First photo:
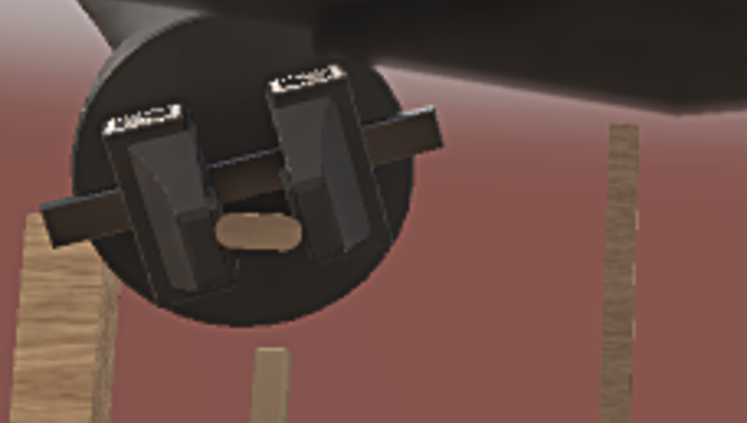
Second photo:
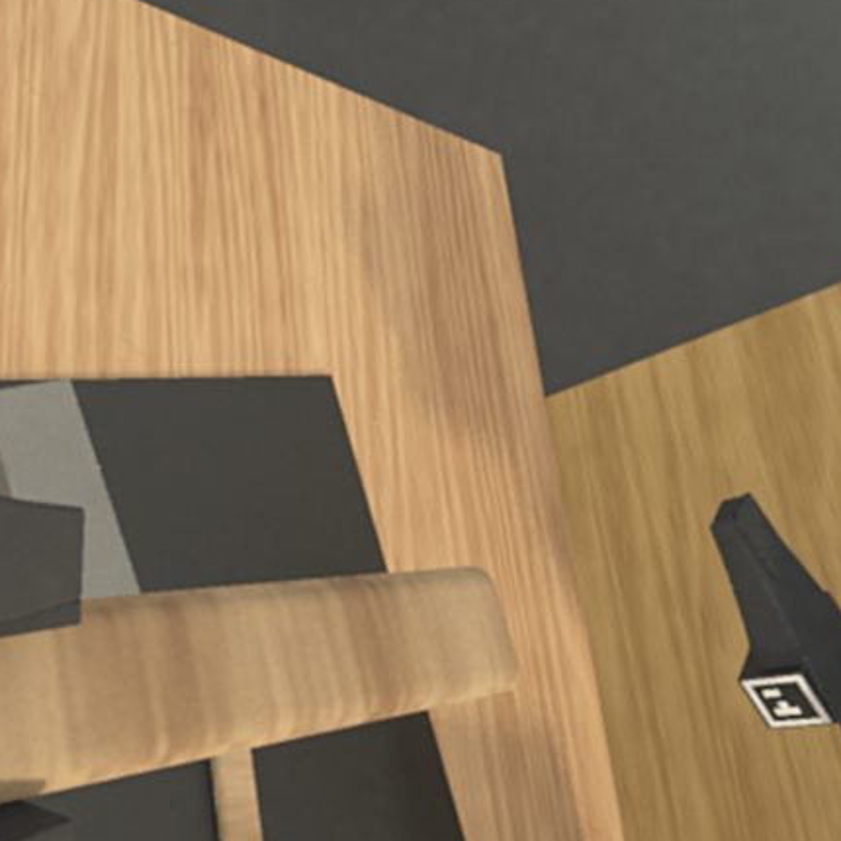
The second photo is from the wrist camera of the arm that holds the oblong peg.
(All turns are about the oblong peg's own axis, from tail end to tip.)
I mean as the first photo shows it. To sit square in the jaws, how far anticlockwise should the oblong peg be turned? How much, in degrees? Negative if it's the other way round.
19
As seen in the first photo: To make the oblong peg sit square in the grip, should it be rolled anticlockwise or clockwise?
anticlockwise
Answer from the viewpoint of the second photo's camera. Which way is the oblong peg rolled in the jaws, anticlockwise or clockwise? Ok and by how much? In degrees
anticlockwise, 19°
